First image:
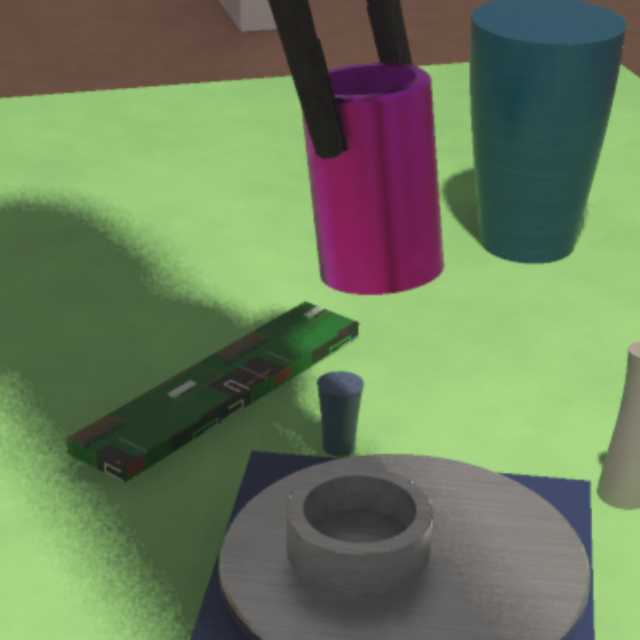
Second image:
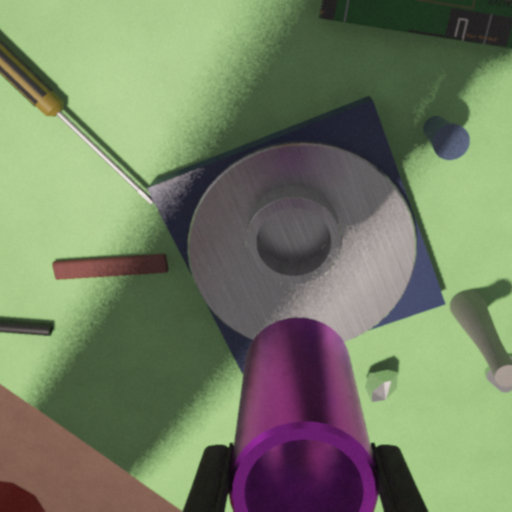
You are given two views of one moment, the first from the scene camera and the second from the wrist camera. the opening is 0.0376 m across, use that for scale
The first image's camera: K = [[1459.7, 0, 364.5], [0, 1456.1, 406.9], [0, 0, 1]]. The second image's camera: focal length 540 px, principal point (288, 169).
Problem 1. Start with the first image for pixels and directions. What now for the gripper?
Swing the held pipe's rear end 7 degrees to the right and 4 degrees nearer to the camera, pivoting on its tip. Move the held pipe 4.3 mm to the left and 1.6 mm further from the camera. Then push it straight in.
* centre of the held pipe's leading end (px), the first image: (382, 269)
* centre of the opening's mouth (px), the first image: (359, 508)
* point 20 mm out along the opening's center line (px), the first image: (361, 458)
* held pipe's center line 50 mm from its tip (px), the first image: (367, 105)
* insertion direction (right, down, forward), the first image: [-0.03, 0.84, 0.53]
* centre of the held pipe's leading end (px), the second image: (297, 367)
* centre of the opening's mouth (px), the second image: (293, 242)
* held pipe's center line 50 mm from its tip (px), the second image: (302, 471)
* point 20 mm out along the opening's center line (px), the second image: (294, 261)
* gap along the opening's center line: 89.0 mm
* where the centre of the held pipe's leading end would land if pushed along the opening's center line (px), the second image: (294, 250)
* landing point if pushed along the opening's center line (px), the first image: (372, 511)
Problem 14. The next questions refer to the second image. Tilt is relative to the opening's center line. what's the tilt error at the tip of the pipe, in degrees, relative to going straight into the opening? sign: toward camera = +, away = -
-8°
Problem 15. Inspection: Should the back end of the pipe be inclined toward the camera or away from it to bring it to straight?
The back end should be inclined 8° away from the camera.
